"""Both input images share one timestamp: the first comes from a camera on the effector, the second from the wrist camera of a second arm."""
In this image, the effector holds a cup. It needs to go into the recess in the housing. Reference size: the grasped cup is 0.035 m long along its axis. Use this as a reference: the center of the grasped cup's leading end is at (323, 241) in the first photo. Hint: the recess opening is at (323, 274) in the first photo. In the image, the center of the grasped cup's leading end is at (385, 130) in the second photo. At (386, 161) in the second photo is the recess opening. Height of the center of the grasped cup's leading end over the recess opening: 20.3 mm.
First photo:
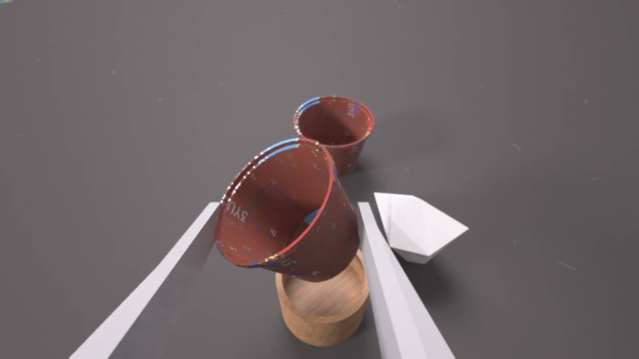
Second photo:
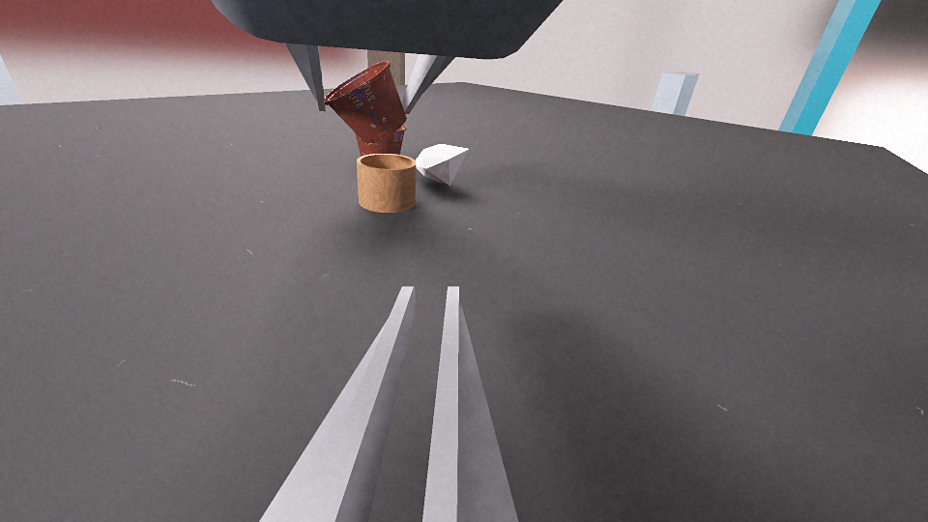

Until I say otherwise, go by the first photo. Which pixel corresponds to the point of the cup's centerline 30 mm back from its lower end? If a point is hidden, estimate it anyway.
(278, 203)
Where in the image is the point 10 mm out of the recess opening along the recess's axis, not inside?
(323, 263)
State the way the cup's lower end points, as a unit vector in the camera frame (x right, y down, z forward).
[0.52, 0.55, 0.65]
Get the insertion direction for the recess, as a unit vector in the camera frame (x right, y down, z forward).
[0.00, 0.66, 0.75]
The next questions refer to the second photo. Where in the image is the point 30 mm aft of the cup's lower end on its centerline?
(360, 88)
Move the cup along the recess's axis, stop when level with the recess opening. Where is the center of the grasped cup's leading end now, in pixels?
(385, 159)
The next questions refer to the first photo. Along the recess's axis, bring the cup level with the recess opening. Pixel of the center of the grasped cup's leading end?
(323, 265)
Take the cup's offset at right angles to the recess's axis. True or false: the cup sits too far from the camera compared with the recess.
True
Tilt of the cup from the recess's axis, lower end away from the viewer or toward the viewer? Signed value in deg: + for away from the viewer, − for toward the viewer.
2
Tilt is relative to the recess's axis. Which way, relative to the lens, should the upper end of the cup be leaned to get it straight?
Away from the lens
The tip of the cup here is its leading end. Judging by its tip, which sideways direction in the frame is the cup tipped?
Right
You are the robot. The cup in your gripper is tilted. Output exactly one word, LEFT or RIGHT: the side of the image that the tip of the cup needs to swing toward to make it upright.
LEFT
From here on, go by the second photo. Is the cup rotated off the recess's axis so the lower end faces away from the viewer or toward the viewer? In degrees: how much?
away, 6°
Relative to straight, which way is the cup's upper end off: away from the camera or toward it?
Its upper end is off toward the camera.
